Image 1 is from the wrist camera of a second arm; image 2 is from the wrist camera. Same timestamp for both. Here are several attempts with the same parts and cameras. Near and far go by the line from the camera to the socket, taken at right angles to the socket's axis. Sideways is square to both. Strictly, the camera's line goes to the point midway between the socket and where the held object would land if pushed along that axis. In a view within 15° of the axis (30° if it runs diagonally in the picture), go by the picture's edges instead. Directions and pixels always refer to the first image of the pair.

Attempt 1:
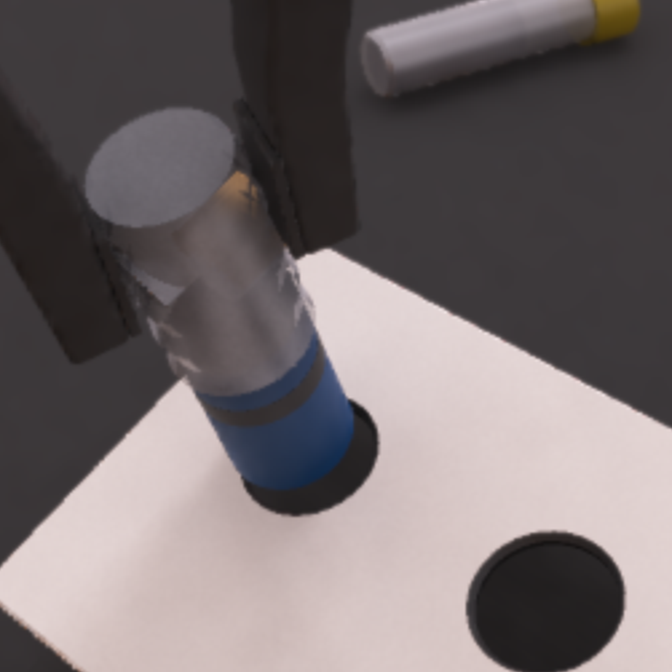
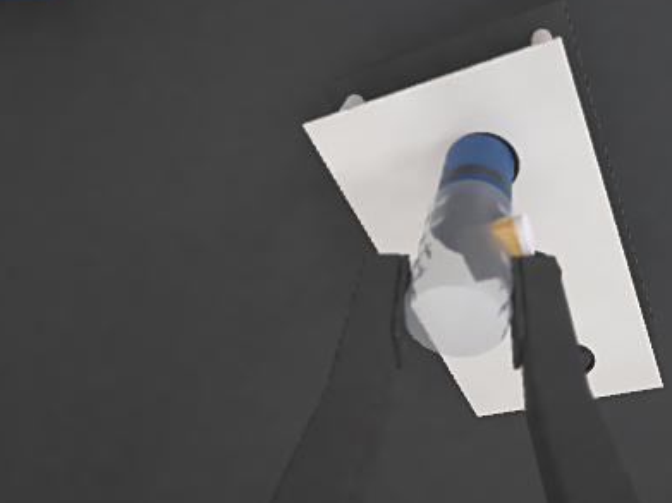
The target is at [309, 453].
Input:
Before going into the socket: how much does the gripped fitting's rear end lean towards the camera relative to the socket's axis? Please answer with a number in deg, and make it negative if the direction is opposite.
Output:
1
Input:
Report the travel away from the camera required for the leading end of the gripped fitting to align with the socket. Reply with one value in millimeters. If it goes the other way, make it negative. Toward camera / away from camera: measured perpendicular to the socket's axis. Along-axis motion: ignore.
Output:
-1.9
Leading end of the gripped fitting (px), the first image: [292, 436]

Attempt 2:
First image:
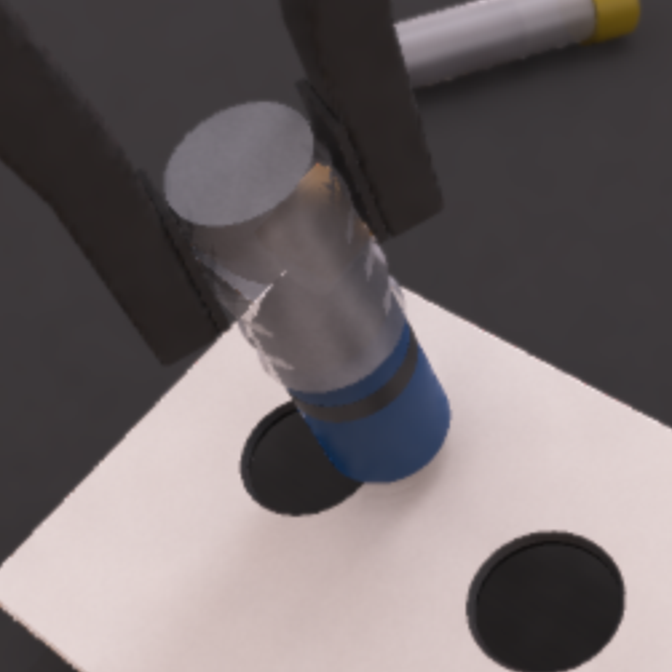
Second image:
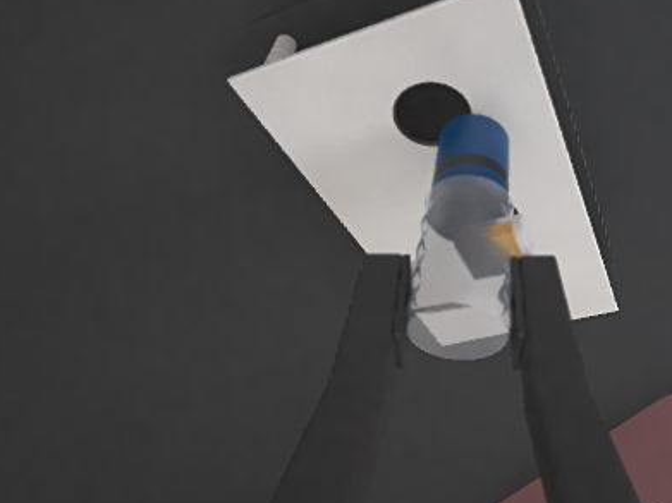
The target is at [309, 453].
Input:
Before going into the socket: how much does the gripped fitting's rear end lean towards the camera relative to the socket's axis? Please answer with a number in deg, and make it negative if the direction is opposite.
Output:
0
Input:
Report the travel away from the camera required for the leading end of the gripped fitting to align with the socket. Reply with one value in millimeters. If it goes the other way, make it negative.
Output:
4.1
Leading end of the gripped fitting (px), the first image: [388, 428]

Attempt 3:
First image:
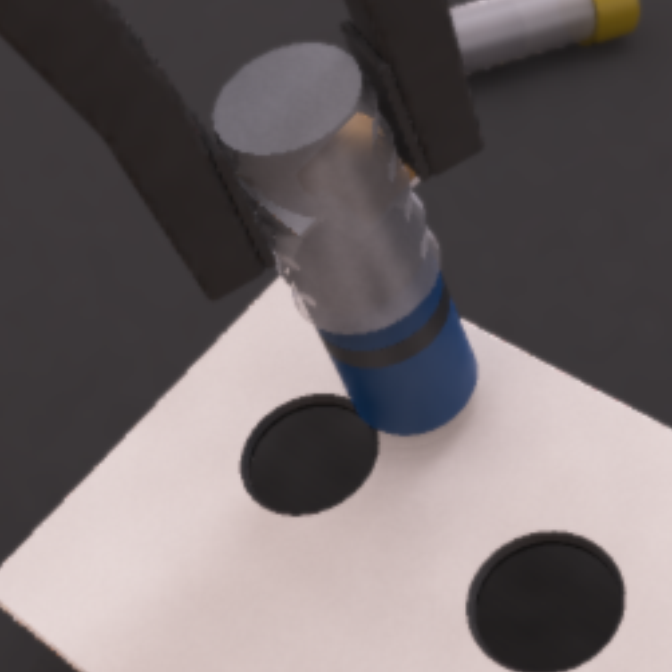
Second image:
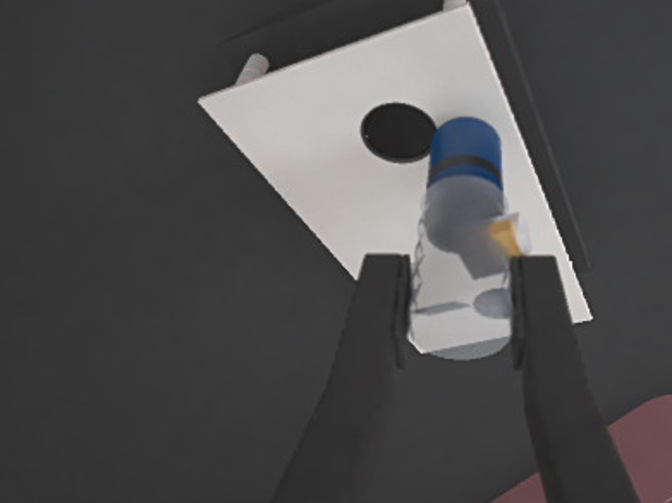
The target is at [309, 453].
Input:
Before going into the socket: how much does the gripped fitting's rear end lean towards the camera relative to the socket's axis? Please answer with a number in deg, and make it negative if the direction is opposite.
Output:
-2
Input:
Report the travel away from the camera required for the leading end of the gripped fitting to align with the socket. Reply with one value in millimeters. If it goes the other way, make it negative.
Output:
-1.1
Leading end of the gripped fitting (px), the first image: [416, 384]

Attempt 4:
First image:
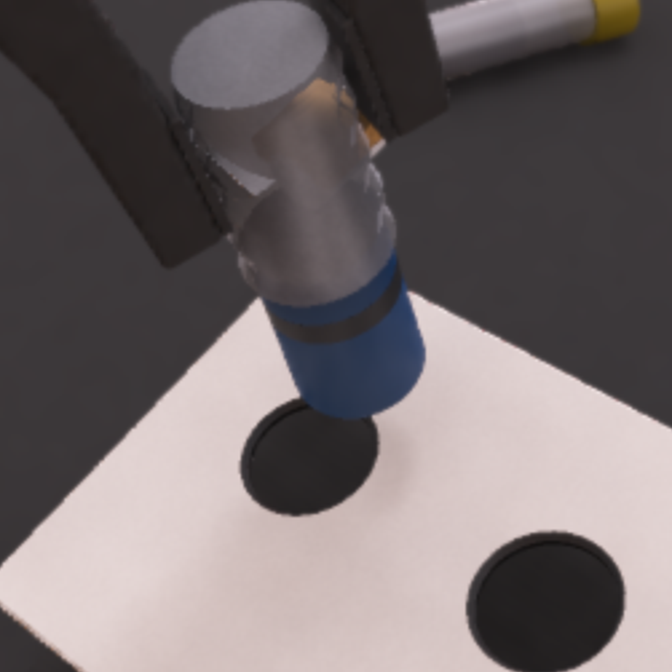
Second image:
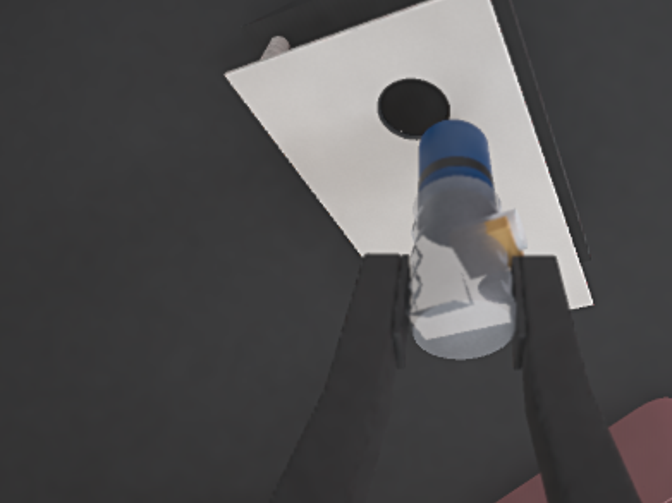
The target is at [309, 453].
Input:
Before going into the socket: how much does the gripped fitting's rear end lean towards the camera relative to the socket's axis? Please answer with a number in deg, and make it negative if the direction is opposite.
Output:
-1
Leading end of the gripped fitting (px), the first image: [360, 367]

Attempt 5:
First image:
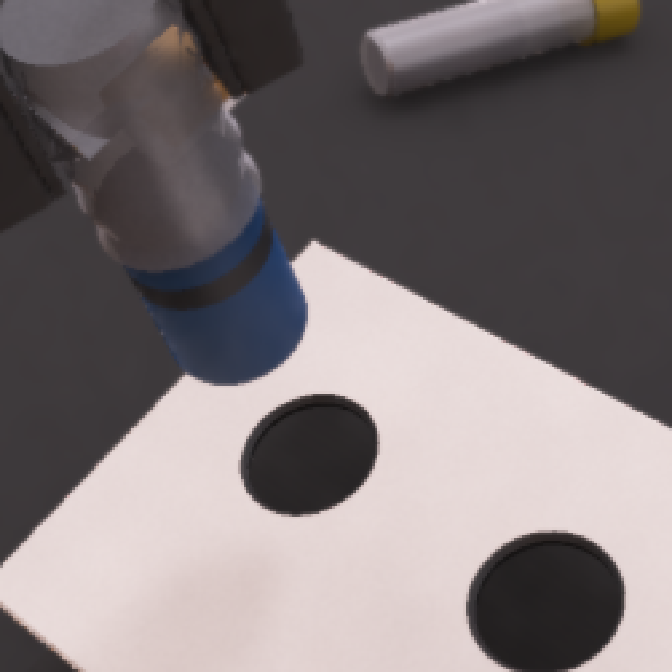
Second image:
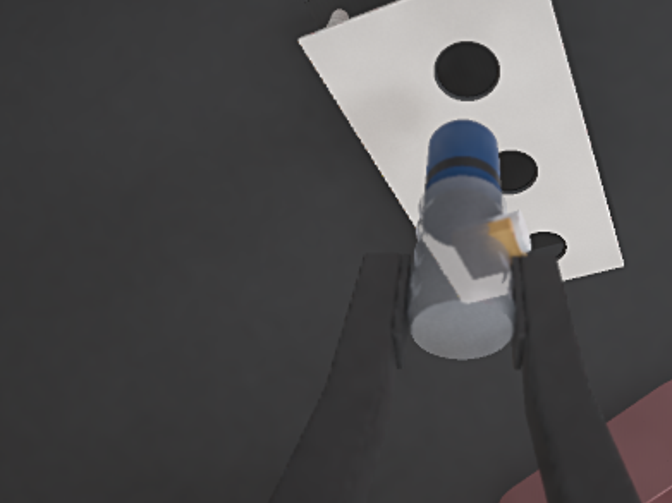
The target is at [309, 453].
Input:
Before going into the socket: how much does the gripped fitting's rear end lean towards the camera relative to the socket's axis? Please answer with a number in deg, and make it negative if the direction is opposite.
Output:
0
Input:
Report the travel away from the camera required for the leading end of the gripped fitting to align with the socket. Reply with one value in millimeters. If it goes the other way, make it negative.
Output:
3.5
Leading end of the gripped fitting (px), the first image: [241, 329]

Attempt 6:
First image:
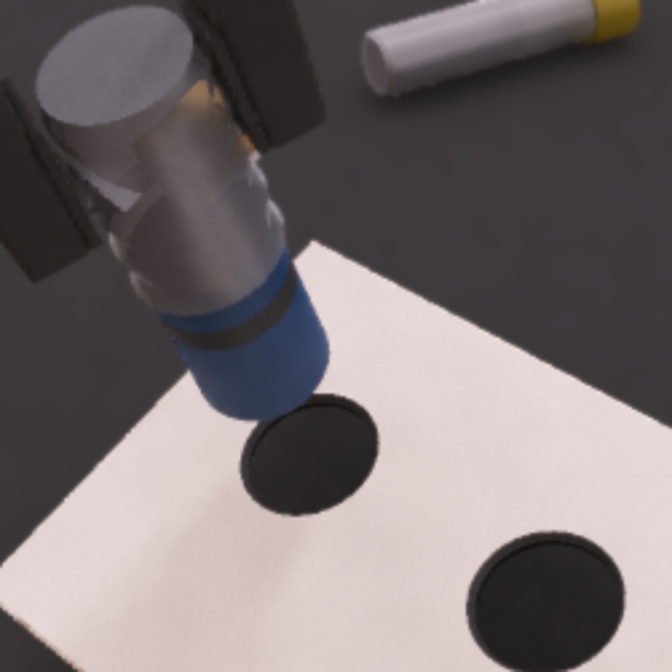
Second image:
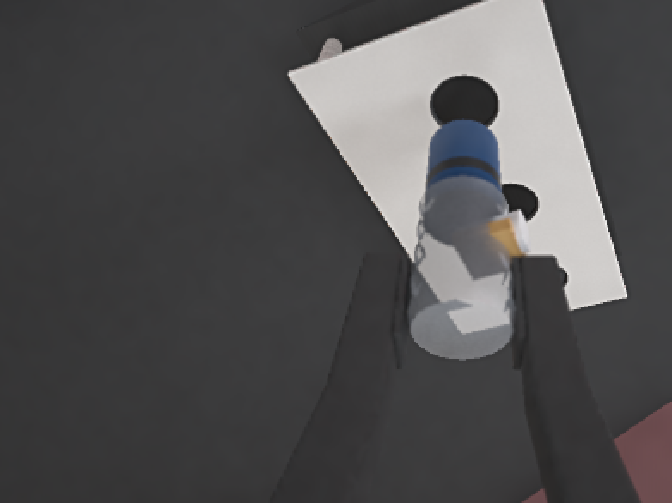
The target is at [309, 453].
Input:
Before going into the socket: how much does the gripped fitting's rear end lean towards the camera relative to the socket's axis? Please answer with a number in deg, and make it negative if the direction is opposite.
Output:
0
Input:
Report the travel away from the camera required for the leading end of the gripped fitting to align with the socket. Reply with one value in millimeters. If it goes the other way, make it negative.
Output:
0.0
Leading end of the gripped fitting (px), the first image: [265, 367]
